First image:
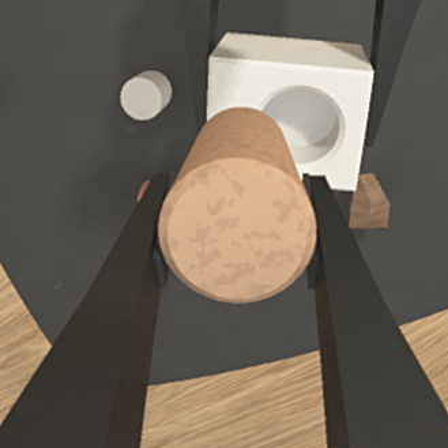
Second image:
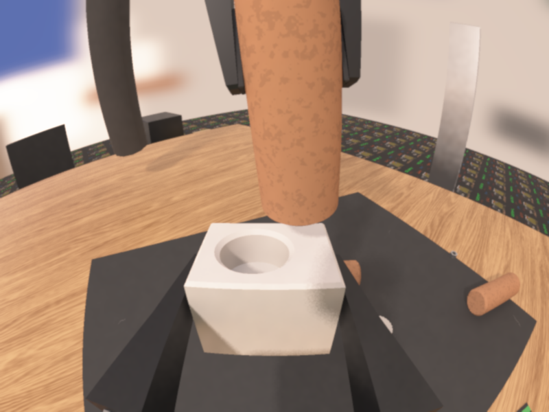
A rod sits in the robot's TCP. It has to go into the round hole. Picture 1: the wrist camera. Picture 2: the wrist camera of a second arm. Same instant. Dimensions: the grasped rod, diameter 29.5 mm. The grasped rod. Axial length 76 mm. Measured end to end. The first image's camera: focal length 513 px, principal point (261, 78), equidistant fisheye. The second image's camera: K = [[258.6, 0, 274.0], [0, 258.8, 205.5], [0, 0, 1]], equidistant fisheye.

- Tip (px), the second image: (299, 204)
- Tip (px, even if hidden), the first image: (241, 150)

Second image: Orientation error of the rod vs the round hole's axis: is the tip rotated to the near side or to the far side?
Far side

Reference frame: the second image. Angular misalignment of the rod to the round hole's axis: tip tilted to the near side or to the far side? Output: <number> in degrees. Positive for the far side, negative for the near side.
13
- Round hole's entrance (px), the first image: (298, 129)
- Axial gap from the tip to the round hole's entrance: 20 mm
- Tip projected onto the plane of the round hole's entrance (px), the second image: (297, 246)
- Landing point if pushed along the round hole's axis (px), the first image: (247, 127)

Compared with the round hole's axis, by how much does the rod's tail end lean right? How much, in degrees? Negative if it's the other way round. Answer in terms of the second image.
-5
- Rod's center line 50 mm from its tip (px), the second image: (292, 71)
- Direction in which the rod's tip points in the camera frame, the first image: [-0.03, -0.07, 1.00]
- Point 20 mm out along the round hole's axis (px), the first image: (298, 152)

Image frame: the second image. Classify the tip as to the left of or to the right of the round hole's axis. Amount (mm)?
Right, 18 mm

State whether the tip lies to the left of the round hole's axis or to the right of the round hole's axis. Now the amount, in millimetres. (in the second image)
Right, 18 mm
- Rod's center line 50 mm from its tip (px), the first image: (239, 196)

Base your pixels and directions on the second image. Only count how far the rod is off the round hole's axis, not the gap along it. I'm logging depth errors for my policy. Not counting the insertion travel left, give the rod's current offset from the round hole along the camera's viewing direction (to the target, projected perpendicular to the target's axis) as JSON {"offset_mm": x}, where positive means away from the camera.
{"offset_mm": 1}
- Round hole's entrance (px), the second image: (254, 248)

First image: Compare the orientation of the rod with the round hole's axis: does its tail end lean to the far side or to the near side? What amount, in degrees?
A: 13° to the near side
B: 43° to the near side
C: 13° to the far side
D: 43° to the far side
A

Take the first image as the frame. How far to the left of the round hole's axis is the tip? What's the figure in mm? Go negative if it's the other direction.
18

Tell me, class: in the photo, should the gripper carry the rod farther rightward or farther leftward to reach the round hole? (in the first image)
It should carry it farther rightward.
